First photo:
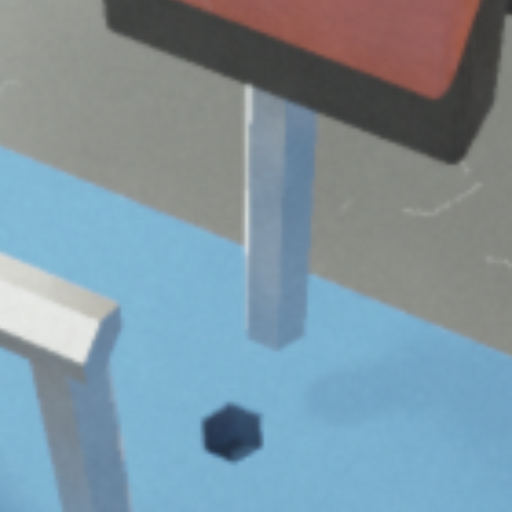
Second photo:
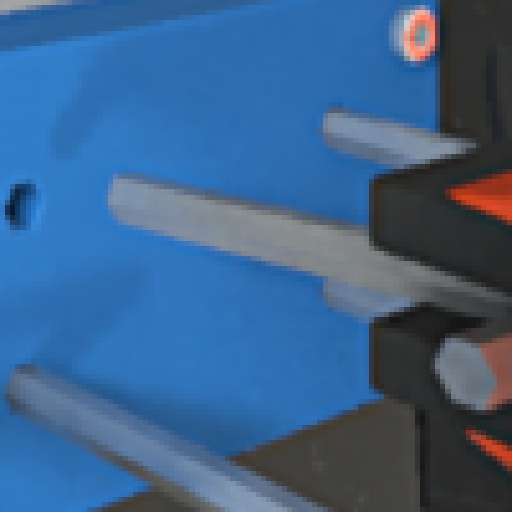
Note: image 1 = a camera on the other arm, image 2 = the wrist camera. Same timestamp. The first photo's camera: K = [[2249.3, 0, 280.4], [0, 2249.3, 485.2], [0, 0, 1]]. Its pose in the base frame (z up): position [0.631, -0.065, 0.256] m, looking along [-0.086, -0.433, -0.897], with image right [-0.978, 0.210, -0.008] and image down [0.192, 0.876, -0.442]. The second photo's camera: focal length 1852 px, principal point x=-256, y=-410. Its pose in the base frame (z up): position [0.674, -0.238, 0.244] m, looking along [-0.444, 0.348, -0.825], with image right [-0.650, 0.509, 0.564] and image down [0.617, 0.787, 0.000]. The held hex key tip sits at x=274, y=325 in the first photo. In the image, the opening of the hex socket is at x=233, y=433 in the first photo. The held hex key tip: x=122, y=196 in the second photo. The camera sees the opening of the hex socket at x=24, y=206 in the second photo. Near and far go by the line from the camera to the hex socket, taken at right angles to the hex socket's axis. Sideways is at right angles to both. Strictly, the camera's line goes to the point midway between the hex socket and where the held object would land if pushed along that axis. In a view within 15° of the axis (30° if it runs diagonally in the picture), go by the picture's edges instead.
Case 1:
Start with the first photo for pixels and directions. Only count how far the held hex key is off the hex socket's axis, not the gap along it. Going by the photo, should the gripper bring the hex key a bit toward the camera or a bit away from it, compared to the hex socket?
A bit toward the camera, 2.1 mm.
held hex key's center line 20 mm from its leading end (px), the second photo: x=324, y=246
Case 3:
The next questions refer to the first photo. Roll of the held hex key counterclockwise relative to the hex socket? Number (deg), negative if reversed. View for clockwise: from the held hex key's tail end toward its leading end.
0
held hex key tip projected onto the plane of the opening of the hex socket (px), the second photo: x=38, y=165
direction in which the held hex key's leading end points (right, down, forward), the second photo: [-0.55, 0.09, 0.83]
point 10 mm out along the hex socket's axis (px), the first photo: x=228, y=355
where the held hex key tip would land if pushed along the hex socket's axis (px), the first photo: x=276, y=402
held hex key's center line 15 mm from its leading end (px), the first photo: x=279, y=166
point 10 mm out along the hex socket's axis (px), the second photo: x=111, y=240
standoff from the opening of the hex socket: 9.7 mm
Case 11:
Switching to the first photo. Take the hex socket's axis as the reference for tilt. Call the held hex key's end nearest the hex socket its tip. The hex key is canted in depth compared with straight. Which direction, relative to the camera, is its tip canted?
Toward the camera
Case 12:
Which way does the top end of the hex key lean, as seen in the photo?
Right
